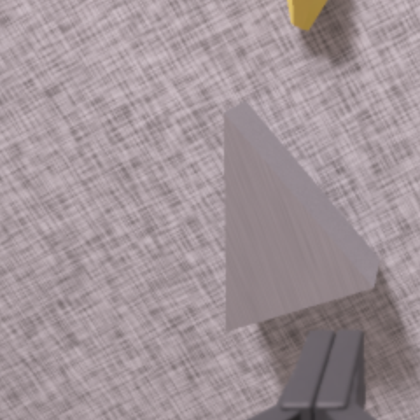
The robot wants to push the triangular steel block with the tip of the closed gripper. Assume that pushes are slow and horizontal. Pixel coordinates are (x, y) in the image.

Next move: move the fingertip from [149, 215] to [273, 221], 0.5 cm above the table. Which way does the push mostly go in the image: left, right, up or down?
right

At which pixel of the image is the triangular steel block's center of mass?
[283, 233]

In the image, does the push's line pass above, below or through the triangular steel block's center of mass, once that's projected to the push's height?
Through it

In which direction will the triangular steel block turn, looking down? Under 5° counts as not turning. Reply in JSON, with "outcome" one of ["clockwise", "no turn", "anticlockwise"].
{"outcome": "no turn"}
